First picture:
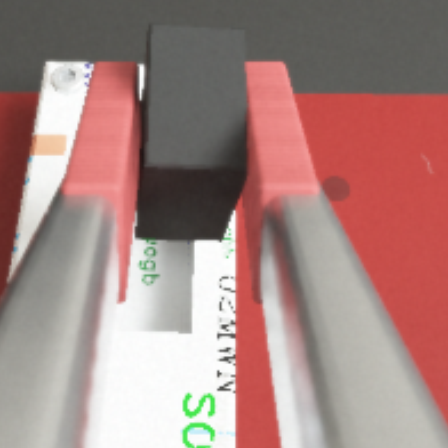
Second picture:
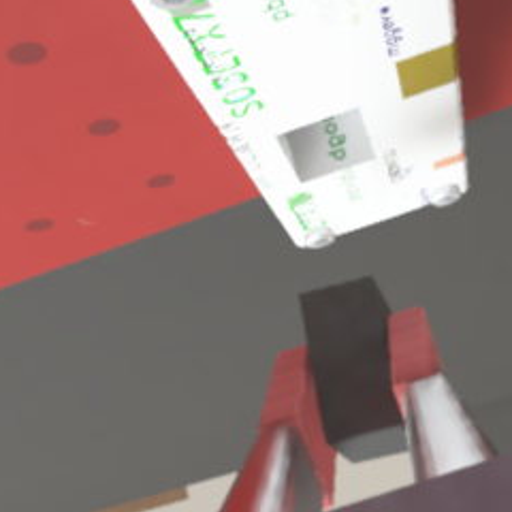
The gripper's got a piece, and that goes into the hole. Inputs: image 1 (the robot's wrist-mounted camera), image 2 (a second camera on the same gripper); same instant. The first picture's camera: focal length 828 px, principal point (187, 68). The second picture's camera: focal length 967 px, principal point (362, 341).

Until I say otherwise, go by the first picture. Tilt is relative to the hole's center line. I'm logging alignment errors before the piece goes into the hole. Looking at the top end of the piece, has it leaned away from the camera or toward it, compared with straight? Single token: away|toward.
toward

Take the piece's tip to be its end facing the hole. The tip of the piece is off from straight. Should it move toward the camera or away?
toward

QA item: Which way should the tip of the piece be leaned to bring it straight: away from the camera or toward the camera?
The tip should be leaned 6° toward the camera.

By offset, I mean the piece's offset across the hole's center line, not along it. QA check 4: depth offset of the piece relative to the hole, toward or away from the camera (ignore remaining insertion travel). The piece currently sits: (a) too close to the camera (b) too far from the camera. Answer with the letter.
b

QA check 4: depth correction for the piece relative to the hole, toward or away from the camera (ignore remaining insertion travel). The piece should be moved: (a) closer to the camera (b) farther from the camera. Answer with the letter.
a

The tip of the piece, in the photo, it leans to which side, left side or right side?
left

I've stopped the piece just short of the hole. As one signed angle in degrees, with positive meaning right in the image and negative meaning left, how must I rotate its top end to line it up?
-5°

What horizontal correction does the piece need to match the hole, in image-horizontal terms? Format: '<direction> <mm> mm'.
left 5 mm

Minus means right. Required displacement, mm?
5 mm

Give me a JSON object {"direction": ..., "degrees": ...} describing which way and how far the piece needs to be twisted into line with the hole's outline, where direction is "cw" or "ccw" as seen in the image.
{"direction": "cw", "degrees": 2}

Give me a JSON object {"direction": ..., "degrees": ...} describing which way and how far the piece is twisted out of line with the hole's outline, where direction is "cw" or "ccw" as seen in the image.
{"direction": "ccw", "degrees": 2}

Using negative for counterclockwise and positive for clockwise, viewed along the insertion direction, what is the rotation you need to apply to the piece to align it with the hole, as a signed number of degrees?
+2°
